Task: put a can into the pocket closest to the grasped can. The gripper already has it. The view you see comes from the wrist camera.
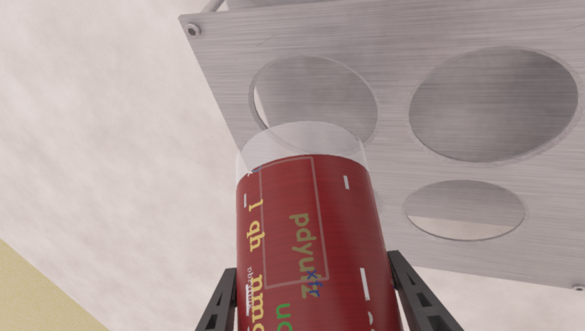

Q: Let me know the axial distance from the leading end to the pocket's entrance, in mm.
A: 25.1 mm

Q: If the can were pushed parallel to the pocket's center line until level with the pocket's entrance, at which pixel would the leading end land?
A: (312, 118)

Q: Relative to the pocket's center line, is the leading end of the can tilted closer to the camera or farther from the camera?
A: Closer

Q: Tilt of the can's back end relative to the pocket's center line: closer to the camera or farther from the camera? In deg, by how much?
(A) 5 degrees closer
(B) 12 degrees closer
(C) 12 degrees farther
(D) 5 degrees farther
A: D

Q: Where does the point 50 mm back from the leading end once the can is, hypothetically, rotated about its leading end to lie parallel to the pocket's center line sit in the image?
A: (265, 259)

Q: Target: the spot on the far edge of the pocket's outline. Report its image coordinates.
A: (299, 151)

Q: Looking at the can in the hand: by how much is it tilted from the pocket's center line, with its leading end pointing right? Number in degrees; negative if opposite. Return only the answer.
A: -21

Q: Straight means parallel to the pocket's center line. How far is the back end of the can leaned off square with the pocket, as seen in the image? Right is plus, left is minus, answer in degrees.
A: 21°

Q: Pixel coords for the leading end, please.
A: (299, 156)

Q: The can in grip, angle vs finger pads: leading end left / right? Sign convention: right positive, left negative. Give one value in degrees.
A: 0

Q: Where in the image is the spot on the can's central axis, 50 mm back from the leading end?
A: (312, 270)

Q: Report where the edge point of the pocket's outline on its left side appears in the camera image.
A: (252, 93)

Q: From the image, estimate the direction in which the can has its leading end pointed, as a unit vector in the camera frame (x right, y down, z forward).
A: [-0.09, -0.86, 0.50]

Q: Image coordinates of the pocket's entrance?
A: (312, 113)

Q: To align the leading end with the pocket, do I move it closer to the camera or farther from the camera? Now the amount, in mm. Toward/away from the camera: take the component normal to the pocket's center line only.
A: Closer, 3.3 mm
